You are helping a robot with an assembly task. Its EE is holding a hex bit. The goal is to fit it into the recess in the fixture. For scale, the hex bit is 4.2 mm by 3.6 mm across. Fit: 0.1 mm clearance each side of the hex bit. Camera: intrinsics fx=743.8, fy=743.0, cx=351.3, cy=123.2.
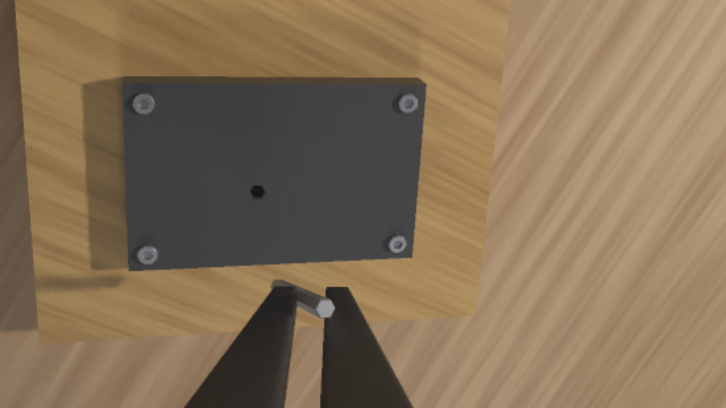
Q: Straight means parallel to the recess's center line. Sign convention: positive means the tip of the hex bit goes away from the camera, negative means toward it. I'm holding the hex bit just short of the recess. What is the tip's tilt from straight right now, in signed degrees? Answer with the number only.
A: 22

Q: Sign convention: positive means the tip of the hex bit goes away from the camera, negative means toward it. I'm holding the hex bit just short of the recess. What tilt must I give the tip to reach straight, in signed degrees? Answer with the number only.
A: -22

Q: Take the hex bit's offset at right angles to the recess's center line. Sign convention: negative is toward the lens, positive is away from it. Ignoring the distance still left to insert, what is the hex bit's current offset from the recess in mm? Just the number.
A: 18

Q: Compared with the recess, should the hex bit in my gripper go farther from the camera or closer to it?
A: It should go closer to the camera.

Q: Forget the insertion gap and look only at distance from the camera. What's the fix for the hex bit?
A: Move it toward the camera.

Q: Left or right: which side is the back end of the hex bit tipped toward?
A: Right

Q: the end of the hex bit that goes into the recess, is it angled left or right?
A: left
